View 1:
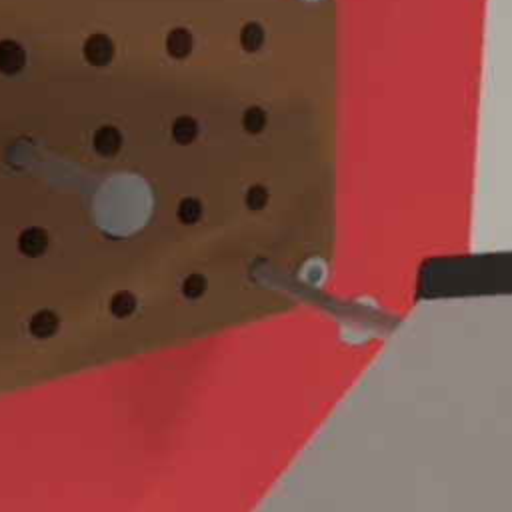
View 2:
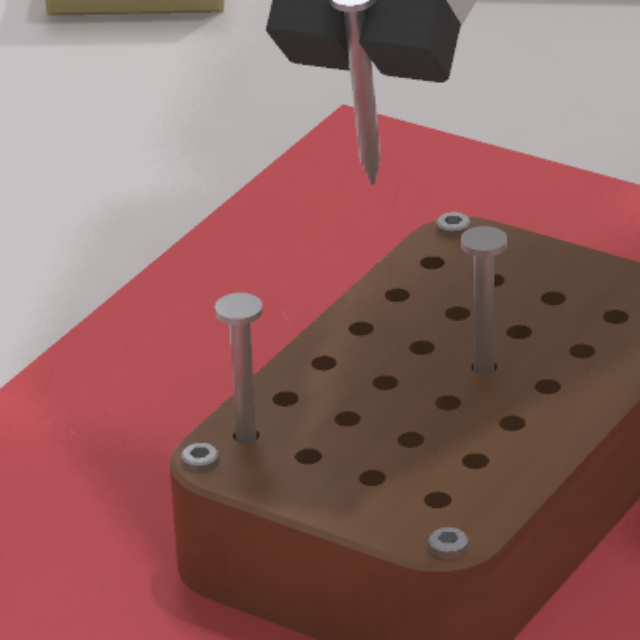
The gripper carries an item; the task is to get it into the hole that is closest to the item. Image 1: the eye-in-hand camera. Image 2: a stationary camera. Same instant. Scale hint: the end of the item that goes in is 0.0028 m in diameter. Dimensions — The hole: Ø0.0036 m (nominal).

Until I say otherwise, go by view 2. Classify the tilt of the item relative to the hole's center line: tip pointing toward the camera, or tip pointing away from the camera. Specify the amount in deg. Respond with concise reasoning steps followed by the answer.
If it were straight, the item would be seen about 59° from end-on
It's seen about 50° from end-on
Its tail end leans 59 - 50 = 9° toward the camera, so its tip points away from the camera
So: away, 9°
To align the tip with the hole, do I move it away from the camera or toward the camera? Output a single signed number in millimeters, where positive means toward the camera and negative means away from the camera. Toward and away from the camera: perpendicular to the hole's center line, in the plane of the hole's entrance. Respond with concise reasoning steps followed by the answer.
View 2: tip at x=373, y=184, hole at x=385, y=382
View 1: tip at x=314, y=303, hole at x=115, y=225
Let g be the gap along the axis, d the offset away from view 2's camera, and s the offset to the right in view 2
s ≈ -1.0 mm
In view 2 it looks 25.6 mm out along the axis: 0.83 g + 0.56 d = 25.6
In view 1 it looks -2.4 mm across the axis (down is positive): 0.93 d - 0.37 s = -2.4
Solving: g = 32.9 mm, d = -3.0 mm
So: -3.0
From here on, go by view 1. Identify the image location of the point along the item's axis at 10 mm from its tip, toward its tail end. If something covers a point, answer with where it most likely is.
x=393, y=328
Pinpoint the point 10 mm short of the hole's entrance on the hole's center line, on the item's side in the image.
x=162, y=250
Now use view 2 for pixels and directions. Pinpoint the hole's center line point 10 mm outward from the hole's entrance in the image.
x=383, y=321
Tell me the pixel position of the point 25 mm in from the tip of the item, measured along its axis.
x=356, y=29
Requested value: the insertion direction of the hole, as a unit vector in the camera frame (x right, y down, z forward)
[0.06, 0.80, 0.60]
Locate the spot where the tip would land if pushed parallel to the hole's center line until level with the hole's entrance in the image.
x=378, y=395
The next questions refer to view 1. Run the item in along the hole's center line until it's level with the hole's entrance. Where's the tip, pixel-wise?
x=139, y=214
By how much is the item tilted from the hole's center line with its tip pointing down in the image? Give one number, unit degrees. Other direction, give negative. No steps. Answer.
8
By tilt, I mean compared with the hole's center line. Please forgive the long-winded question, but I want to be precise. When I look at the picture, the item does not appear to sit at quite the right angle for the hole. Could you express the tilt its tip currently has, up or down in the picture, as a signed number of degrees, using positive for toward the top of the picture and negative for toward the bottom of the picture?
-8°
